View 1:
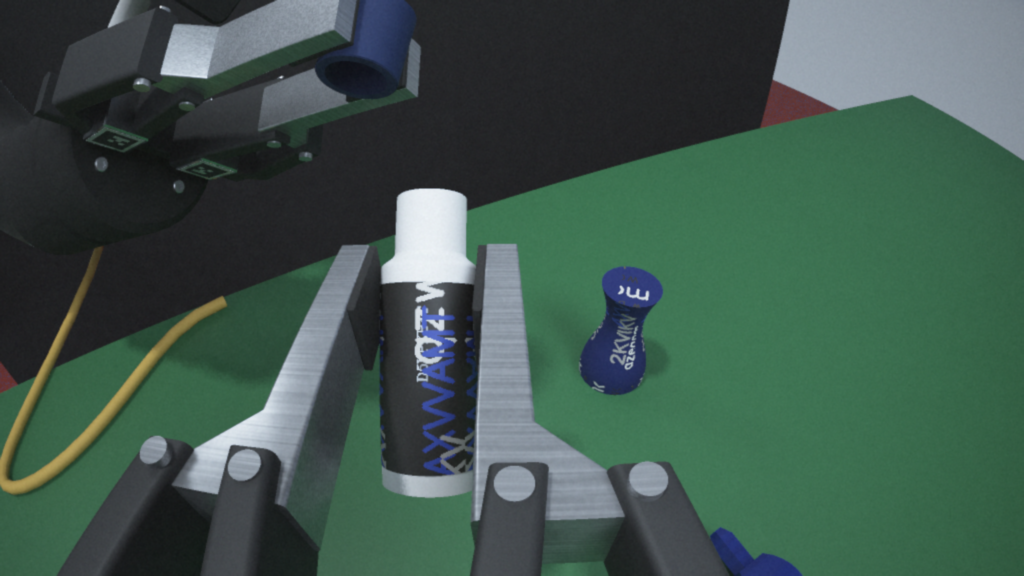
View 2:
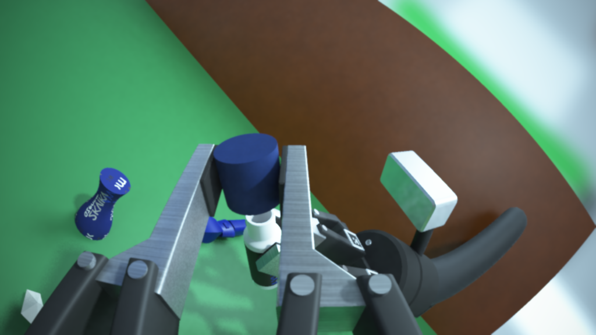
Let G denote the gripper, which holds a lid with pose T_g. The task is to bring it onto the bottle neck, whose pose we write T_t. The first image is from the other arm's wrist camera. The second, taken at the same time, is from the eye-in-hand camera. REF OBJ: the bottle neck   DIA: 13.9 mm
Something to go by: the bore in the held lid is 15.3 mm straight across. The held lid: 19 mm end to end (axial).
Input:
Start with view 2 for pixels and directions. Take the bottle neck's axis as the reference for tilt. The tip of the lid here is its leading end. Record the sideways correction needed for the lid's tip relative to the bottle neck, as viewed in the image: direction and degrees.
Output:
Left, 4°
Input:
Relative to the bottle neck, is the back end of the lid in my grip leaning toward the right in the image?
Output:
No
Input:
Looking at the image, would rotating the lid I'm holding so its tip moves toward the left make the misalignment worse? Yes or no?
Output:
No
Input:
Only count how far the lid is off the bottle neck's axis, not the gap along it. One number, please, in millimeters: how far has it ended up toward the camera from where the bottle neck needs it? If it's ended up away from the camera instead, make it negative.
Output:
+20.3 mm
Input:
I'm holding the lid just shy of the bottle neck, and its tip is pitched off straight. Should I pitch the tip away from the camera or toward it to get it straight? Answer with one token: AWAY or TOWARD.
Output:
AWAY
